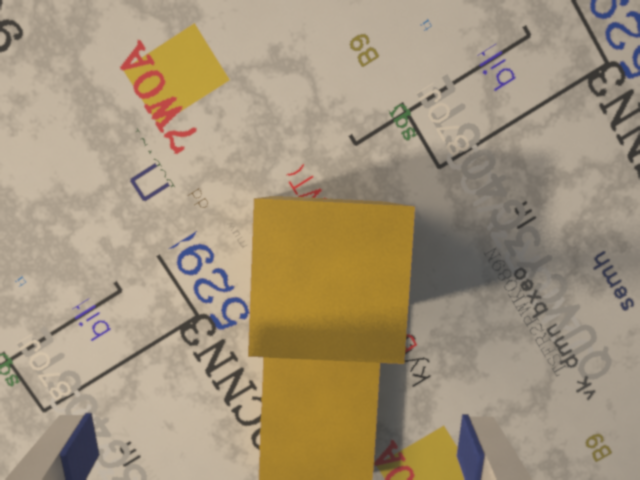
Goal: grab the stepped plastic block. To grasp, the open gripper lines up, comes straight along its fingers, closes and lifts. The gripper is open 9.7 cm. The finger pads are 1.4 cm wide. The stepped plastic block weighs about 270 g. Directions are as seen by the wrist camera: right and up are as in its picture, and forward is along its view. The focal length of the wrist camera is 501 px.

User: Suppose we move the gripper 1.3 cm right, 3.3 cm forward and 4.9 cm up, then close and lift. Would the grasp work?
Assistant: No.

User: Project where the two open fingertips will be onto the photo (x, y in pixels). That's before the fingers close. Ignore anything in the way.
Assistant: (179, 249) and (470, 250)

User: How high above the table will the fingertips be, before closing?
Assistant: 7.8 cm

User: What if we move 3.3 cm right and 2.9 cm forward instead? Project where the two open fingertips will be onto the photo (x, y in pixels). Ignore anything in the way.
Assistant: (238, 399) and (536, 400)

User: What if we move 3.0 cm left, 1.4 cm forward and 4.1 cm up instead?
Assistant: (15, 277) and (343, 278)

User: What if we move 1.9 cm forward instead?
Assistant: (124, 409) and (441, 410)

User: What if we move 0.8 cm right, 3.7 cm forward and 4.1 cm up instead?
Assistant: (169, 272) and (453, 274)
